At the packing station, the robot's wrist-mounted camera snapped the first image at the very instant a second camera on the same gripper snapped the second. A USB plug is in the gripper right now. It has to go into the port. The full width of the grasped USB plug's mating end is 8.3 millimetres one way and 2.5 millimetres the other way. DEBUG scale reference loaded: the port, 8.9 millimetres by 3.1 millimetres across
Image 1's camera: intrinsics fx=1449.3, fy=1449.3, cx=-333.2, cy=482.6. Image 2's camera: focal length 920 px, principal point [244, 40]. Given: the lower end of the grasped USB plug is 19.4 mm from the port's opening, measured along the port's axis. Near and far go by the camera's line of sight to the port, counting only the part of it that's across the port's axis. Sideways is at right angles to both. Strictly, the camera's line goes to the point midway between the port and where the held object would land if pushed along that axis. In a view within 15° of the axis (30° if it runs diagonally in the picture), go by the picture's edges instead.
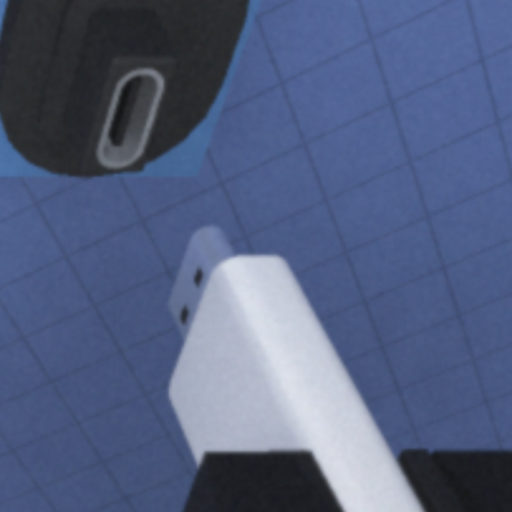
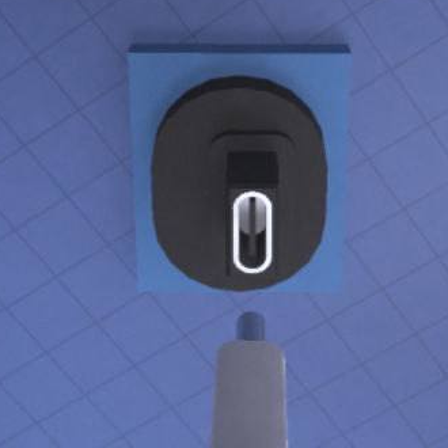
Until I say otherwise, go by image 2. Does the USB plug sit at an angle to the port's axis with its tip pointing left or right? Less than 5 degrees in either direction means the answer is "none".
none
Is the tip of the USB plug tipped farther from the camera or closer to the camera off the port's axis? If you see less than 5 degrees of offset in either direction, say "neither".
neither
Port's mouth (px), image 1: [129, 119]
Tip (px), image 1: [194, 268]
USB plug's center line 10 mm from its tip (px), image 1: [236, 355]
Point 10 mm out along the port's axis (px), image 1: [160, 191]
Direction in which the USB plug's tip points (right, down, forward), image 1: [-0.05, -0.73, 0.69]
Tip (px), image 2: [251, 349]
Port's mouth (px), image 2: [252, 232]
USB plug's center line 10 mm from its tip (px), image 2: [249, 436]
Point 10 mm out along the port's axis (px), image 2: [252, 287]
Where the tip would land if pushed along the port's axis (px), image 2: [250, 231]
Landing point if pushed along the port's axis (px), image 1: [131, 120]
